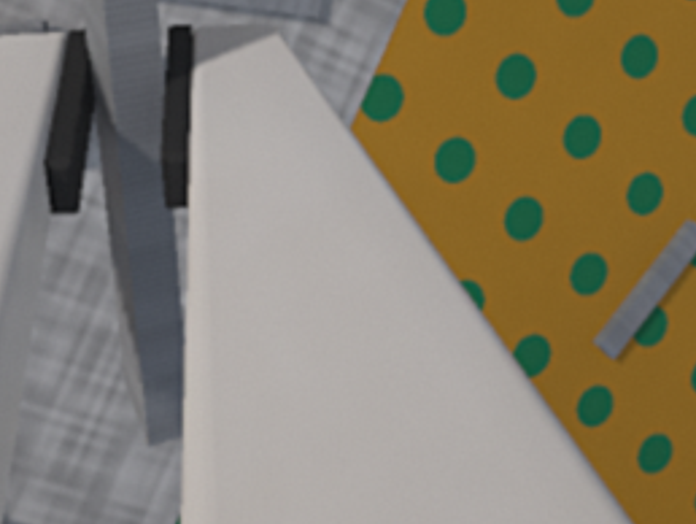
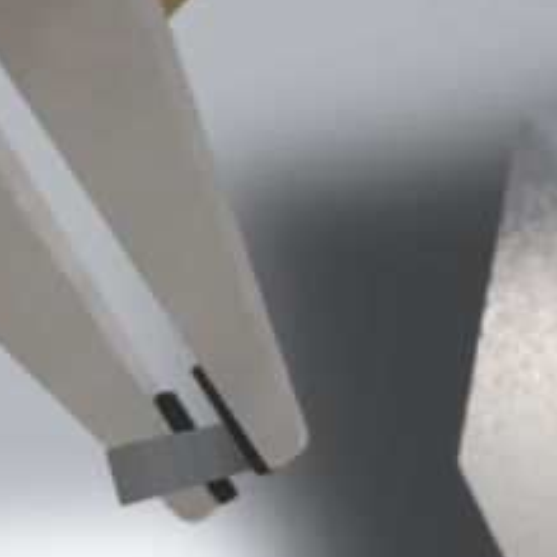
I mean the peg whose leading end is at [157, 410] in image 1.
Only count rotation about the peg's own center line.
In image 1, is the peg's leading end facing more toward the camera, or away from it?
Away
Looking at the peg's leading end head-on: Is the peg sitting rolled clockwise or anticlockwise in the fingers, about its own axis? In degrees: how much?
Clockwise, 17.6°
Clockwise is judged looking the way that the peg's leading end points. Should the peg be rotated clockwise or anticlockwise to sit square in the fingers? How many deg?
Clockwise, 17.6°
